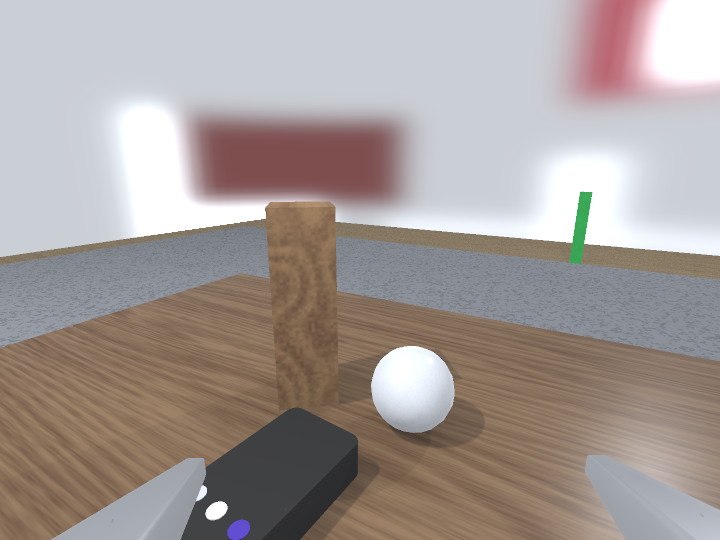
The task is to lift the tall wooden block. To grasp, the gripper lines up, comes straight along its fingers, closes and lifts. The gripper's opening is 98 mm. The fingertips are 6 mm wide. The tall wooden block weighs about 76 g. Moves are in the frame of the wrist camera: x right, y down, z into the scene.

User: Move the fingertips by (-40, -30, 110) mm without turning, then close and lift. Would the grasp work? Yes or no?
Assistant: Yes

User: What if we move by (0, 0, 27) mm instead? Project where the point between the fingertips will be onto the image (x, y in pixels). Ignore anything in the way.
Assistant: (388, 421)

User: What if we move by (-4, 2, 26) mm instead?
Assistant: (375, 429)

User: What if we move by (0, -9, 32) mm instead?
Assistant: (387, 390)
